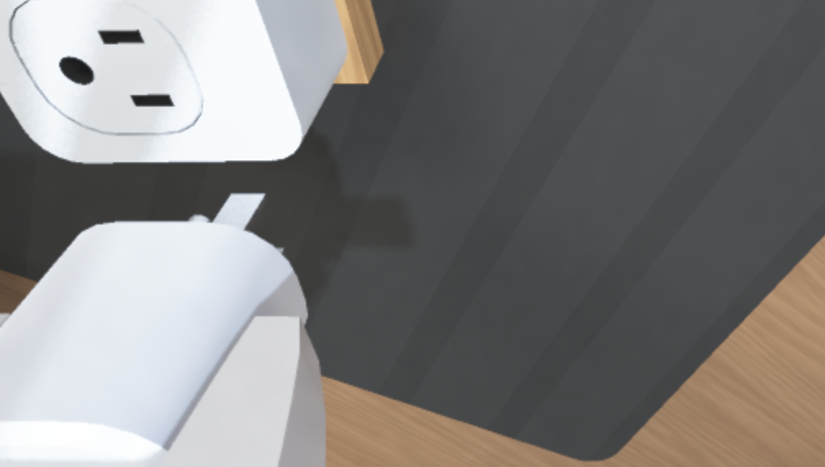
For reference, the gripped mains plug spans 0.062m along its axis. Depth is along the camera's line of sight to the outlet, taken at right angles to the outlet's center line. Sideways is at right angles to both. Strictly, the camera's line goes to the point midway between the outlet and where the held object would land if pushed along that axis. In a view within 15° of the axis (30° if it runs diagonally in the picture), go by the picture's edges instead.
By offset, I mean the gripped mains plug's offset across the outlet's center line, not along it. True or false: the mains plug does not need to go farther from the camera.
True
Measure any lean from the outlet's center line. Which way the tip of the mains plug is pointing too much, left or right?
It points too much to the right.
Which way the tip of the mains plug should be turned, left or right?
It should be turned to the left.
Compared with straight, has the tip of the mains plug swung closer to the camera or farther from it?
farther
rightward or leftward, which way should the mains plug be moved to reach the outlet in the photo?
leftward
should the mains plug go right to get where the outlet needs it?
no
